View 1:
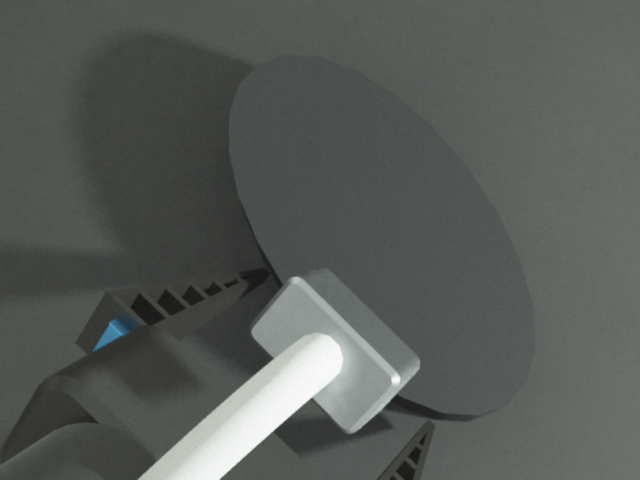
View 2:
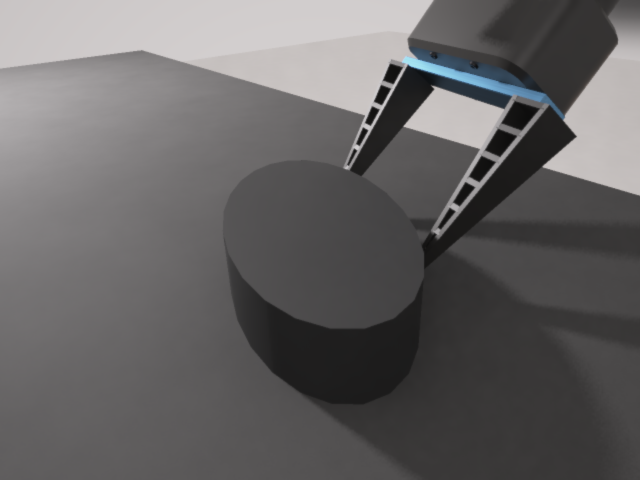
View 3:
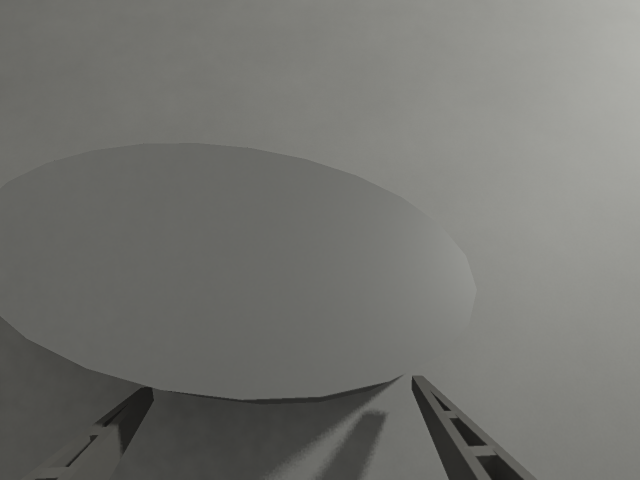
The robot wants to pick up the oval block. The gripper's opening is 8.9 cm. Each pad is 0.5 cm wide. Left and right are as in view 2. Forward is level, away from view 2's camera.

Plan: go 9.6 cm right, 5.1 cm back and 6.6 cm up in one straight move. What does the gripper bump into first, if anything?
Nothing
